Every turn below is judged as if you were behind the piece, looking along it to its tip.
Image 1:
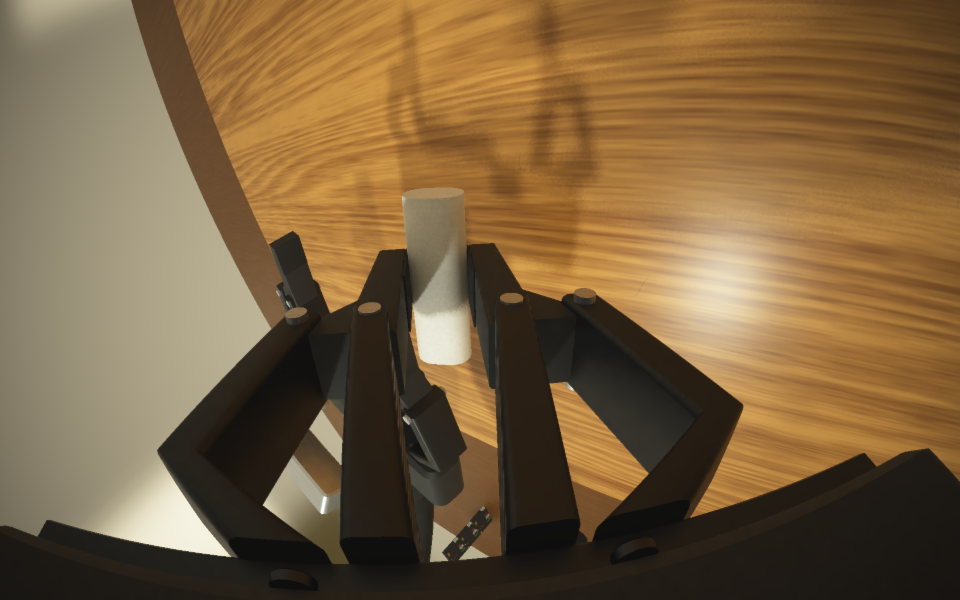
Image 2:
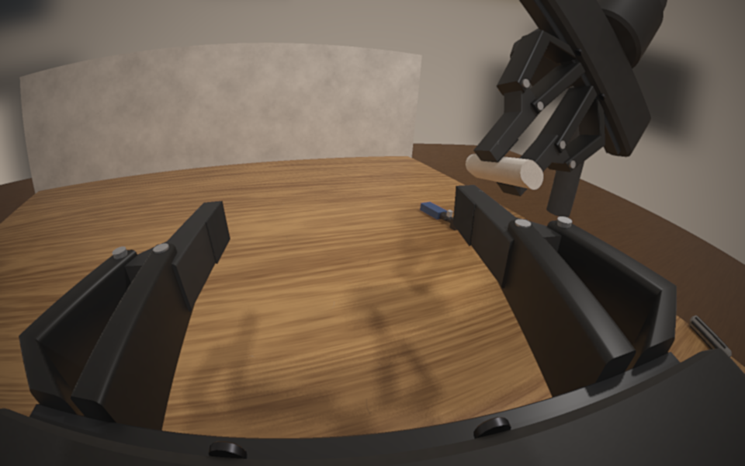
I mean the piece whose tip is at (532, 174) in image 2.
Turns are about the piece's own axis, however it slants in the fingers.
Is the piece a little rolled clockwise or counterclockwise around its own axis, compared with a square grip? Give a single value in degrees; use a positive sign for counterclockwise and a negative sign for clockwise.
-13
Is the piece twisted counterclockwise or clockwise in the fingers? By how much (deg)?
clockwise, 13°
